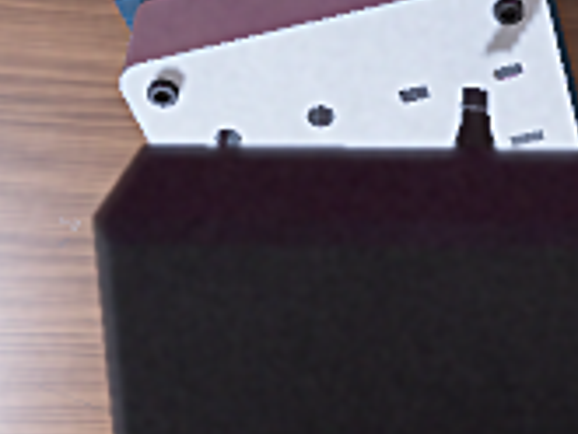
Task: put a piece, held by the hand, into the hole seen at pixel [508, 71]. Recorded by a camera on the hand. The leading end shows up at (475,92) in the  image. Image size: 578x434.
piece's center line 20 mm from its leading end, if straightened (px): (488,187)
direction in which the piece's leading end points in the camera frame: [-0.03, -0.32, 0.95]
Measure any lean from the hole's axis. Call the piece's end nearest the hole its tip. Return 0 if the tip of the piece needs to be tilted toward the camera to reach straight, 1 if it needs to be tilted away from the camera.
0
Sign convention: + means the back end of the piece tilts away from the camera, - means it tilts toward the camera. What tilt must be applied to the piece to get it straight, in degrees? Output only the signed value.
+20
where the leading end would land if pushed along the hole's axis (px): (473,80)
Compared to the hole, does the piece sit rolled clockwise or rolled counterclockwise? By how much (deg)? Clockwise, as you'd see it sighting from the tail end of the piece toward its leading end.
Hard to tell from this view: probably between 52 degrees clockwise and 13 degrees clockwise. I'd look again from closer, or from another side.
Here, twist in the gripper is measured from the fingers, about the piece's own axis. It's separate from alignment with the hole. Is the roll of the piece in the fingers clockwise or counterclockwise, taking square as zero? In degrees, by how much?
Unclear from this view: somewhere between 41 degrees clockwise and 1 degree clockwise. I'd look again from closer, or from another side.
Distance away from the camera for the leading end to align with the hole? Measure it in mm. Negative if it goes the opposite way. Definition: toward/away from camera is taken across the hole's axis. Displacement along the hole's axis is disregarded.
-0.6
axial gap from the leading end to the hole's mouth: 2.7 mm
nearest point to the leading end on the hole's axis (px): (510,83)
